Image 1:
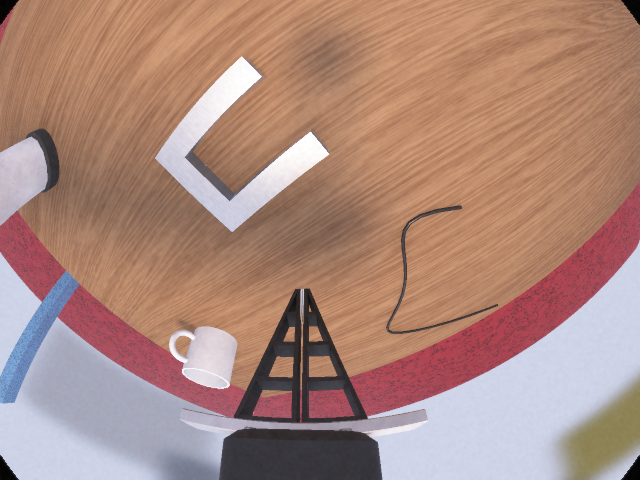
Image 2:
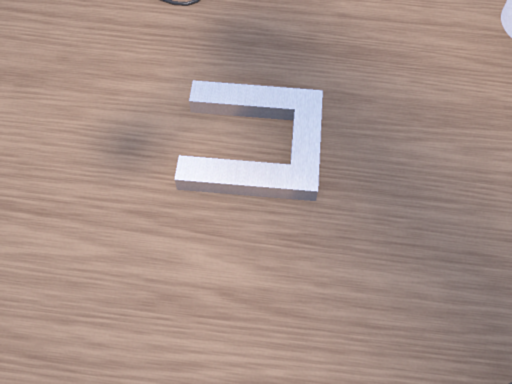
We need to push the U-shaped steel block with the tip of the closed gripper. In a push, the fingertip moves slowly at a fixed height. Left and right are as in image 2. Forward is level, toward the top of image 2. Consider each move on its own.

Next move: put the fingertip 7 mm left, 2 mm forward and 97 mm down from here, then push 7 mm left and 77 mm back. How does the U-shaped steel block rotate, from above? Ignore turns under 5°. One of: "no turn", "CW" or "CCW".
CCW

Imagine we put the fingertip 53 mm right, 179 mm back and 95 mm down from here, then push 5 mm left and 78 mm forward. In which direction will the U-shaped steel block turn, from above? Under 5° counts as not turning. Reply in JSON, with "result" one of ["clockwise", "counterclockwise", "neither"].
{"result": "counterclockwise"}

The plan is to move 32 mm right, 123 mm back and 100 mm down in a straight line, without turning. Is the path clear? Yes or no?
No

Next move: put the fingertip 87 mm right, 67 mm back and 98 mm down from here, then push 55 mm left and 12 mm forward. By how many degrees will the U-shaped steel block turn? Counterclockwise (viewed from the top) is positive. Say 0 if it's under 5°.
18

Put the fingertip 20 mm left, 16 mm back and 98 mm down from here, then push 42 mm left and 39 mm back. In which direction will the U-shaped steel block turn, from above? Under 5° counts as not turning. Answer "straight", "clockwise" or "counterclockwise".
counterclockwise

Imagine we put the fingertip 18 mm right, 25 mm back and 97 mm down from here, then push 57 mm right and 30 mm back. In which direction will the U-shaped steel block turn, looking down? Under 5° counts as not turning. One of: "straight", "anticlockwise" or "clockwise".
clockwise

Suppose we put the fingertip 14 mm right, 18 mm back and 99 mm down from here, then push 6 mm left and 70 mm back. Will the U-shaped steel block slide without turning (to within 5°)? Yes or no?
Yes

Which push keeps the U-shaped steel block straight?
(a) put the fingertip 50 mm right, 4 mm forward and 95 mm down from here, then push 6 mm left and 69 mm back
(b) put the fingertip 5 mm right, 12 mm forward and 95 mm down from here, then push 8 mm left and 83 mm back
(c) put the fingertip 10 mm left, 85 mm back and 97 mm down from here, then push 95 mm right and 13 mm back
(c)

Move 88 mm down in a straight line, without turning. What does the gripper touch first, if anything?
Nothing

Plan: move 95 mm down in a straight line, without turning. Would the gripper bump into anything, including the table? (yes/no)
no

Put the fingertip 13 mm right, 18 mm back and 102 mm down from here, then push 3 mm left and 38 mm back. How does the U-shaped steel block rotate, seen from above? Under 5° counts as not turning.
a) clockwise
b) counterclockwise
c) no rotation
c

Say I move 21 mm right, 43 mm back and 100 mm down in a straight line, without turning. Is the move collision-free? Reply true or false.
false

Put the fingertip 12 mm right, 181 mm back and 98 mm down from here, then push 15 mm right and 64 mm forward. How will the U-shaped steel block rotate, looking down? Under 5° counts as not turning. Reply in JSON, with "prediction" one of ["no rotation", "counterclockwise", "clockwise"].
{"prediction": "counterclockwise"}
